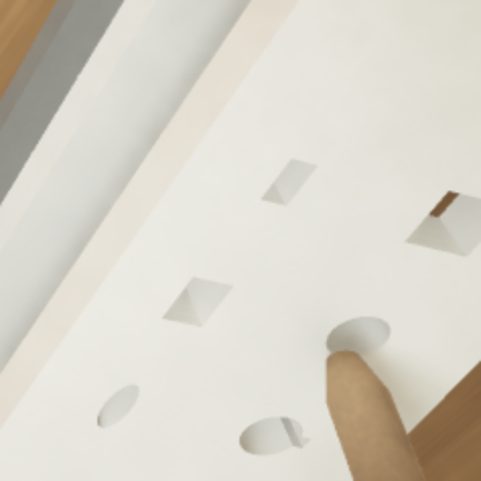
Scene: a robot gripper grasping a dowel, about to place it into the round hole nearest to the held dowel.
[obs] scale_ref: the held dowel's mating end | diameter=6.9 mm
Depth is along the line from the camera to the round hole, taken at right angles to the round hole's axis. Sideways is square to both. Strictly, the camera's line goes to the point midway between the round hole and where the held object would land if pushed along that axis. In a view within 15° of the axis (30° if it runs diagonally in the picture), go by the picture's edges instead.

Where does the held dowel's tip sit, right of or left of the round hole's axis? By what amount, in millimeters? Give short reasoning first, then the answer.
Tip at (343, 359), round hole at (358, 337)
Gap along the axis ≈ 1.3 mm
Pushed straight in, it lands at (337, 348)
Its miss has a component of 23.7 px left
Scale that way ≈ 8.84 px/mm
Offset = 23.7 / 8.84 = 2.7 mm
Final answer: left, 2.7 mm

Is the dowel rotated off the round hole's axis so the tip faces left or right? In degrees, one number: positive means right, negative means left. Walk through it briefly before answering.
Tip at (343, 359)
10 mm back along its center line: (380, 456)
If it were straight, that would be at (392, 451)
The difference has a component of 13.0 px left
At about 9.63 px/mm, that's 13.0 / 9.63 = 1.3 mm
Its rear end leans asin(1.3 / 10) = 7° that way, so its tip points right
Final answer: +7

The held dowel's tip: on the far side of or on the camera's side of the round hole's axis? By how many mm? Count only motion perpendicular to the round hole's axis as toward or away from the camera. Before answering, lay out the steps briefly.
Tip at (343, 359), round hole at (358, 337)
Gap along the axis ≈ 1.3 mm
Pushed straight in, it lands at (337, 348)
Its miss has a component of 3.6 px away from the camera
Scale that way ≈ 5.3 px/mm
Offset = 3.6 / 5.3 = 0.7 mm
Final answer: far side, 0.7 mm
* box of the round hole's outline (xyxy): [326, 316, 390, 357]
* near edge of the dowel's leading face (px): (338, 351)
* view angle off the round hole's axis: 61 degrees
